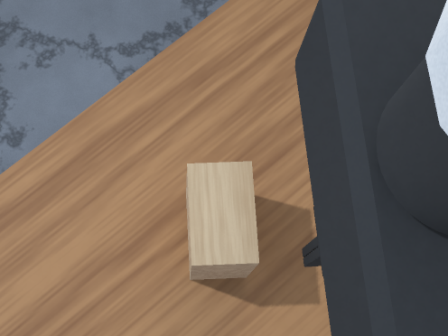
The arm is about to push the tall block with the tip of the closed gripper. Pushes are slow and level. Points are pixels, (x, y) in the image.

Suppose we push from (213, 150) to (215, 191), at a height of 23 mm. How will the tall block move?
It slides along with almost no turn.
